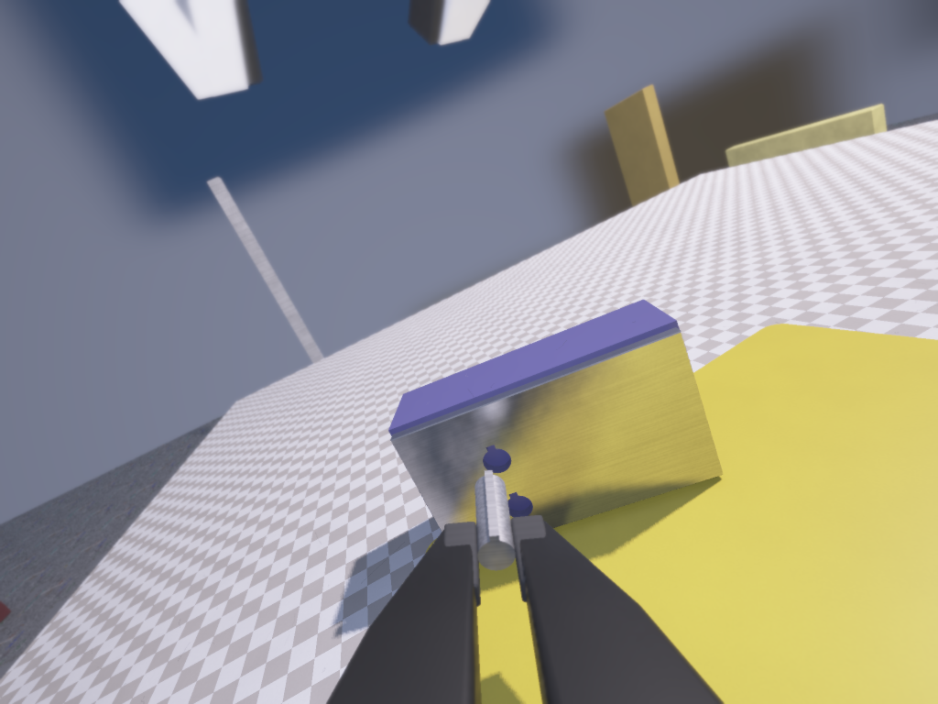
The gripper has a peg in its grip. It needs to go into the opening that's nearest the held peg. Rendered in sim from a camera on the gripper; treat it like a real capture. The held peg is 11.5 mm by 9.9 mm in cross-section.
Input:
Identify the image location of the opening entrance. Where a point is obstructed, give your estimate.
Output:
(497, 461)

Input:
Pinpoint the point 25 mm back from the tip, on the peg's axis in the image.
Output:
(495, 546)

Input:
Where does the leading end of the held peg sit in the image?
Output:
(490, 487)

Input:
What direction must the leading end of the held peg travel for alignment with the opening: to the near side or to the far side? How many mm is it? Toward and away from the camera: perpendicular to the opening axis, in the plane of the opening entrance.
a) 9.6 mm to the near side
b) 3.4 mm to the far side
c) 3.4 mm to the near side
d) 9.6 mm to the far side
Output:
b

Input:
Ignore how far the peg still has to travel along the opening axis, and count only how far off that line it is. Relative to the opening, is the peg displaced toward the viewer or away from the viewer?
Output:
Toward the viewer

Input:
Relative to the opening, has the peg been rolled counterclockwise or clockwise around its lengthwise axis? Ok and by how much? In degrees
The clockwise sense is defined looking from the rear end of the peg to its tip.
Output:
Clockwise, 18°

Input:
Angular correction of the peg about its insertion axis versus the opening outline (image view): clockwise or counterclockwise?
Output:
counterclockwise

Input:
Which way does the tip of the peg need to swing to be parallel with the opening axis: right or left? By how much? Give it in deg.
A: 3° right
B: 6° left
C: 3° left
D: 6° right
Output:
A

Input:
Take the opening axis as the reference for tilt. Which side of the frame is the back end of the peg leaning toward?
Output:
Right

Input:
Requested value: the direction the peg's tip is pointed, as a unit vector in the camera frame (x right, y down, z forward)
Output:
[0.00, -0.33, 0.95]

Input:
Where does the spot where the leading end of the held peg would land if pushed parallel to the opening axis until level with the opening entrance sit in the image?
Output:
(489, 453)
